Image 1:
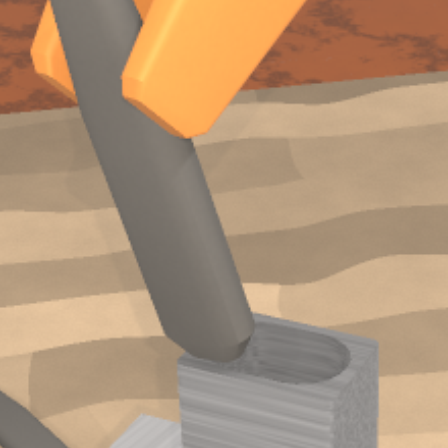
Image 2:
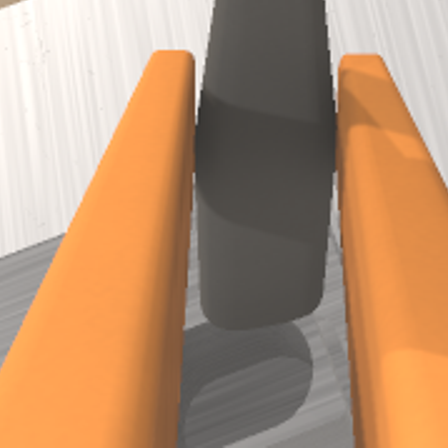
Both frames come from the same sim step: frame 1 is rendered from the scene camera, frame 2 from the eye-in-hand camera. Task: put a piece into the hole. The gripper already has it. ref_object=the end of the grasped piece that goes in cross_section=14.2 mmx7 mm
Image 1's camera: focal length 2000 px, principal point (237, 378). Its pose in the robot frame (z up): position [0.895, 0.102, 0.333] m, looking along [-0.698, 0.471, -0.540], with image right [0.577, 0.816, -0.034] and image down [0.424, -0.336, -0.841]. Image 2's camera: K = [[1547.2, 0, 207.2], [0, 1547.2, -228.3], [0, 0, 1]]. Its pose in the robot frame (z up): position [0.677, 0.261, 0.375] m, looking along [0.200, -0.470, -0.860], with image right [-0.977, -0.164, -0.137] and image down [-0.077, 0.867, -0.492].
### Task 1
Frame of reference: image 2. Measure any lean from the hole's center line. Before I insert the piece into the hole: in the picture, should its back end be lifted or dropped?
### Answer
Dropped
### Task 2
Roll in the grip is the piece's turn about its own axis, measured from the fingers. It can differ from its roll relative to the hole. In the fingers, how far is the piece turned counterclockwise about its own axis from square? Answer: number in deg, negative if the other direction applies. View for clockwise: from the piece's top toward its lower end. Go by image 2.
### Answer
12
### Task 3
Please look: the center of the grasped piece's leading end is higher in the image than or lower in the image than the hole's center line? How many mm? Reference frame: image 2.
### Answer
7 mm higher
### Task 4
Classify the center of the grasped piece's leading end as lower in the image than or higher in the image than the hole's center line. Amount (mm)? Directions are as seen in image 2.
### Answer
7 mm higher
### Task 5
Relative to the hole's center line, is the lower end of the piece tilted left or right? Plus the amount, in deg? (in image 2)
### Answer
7° left
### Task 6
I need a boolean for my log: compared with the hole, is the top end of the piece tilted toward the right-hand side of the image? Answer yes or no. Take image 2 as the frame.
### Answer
yes
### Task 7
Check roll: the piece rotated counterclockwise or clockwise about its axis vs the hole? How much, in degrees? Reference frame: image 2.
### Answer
8° clockwise
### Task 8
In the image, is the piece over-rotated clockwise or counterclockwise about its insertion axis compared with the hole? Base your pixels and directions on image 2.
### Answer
clockwise
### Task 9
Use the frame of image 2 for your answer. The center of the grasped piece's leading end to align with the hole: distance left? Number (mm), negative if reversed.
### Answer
4
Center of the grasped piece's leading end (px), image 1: (217, 350)
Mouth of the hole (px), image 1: (278, 352)
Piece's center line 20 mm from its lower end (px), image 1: (174, 231)
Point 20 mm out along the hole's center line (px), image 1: (274, 223)
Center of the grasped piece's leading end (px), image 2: (261, 309)
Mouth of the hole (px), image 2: (225, 379)
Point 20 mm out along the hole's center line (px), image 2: (200, 349)
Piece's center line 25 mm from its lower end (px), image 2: (263, 207)
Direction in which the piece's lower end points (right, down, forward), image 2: [0.01, 0.68, 0.74]
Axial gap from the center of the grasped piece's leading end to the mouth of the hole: 2 mm
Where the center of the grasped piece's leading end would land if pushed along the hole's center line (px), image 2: (262, 312)
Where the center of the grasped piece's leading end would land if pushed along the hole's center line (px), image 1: (217, 361)
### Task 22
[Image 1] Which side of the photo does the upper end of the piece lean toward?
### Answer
The left.
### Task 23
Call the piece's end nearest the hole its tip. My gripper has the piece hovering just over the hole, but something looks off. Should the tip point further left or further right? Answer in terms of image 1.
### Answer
Further left.
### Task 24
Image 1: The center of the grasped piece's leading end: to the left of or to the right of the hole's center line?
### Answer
Left
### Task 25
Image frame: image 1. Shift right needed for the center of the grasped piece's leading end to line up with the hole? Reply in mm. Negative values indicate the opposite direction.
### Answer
8
